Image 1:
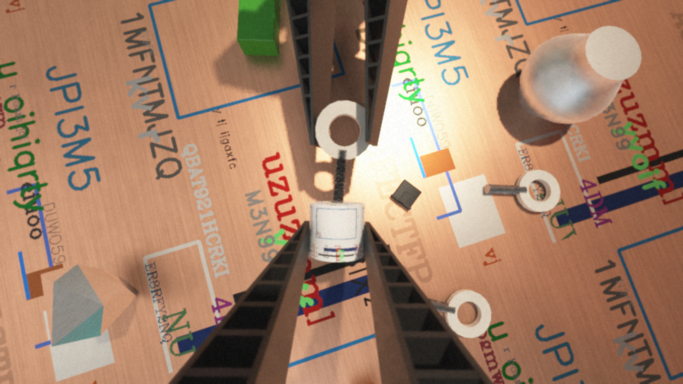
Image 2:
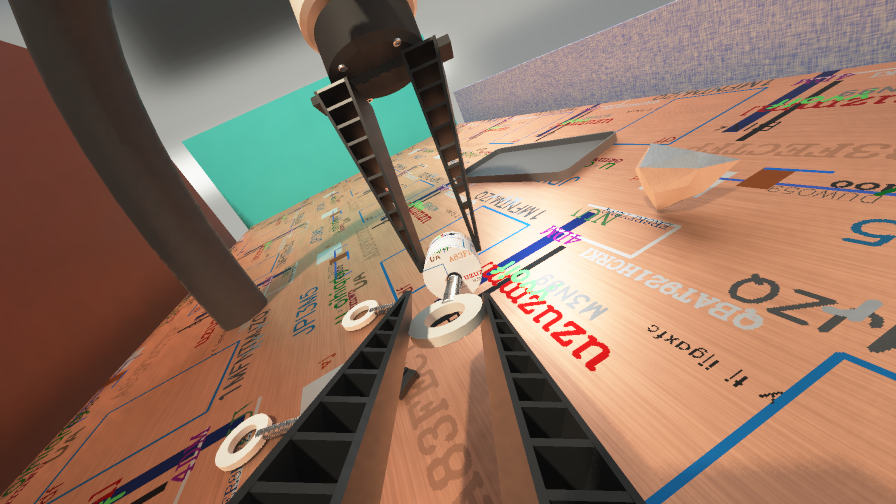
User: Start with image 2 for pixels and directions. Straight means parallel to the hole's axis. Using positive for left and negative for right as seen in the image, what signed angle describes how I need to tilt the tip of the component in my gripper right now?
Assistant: 5°
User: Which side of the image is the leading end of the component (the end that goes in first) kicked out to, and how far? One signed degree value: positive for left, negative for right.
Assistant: -5°
